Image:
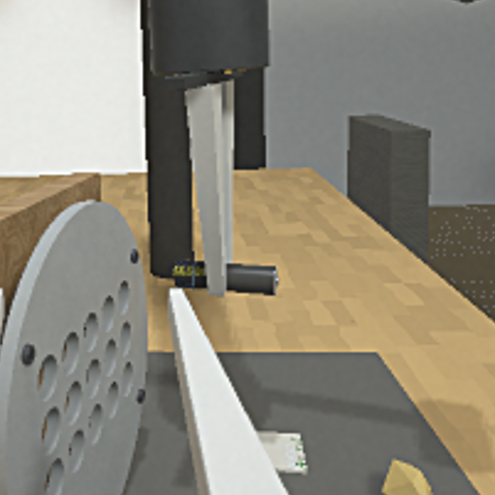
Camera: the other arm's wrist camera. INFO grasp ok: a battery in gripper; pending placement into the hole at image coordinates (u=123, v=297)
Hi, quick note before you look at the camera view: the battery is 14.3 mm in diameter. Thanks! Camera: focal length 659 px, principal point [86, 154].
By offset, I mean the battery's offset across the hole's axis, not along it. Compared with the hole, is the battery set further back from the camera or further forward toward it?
Further back
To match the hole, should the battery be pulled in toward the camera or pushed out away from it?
Pulled in
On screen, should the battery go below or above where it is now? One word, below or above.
below
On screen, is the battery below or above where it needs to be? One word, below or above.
above
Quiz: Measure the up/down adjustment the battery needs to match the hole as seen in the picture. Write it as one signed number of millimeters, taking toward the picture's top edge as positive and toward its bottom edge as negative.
-14.1 mm
